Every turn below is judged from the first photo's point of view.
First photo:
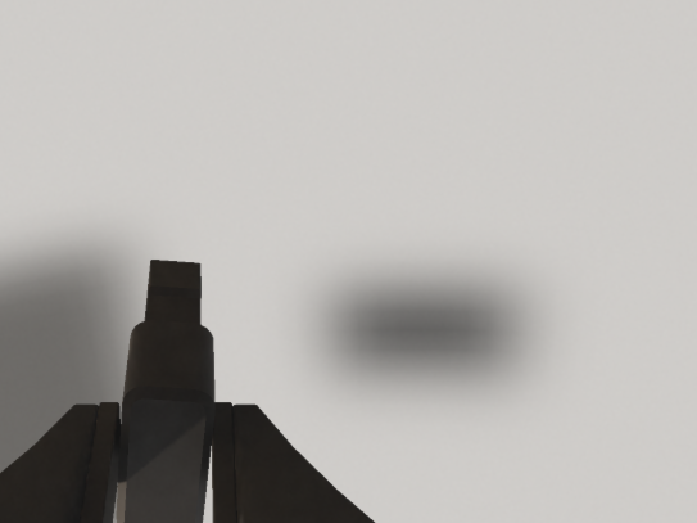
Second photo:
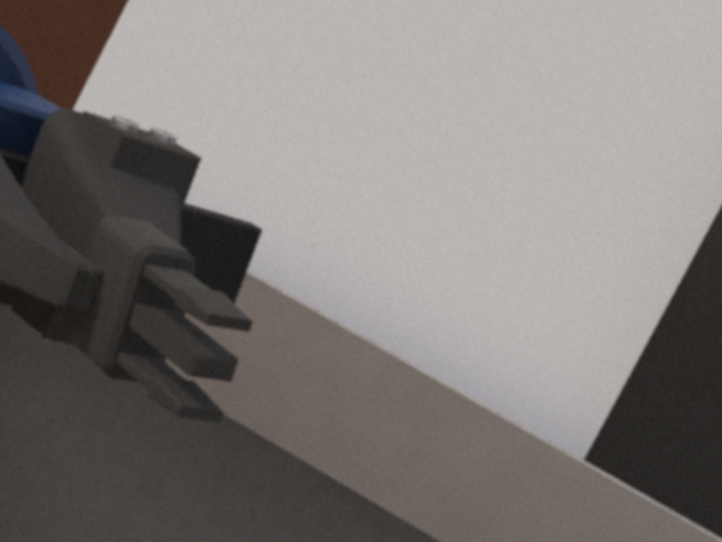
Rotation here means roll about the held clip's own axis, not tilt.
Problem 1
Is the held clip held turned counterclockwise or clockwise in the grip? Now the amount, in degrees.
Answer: clockwise, 5 deg
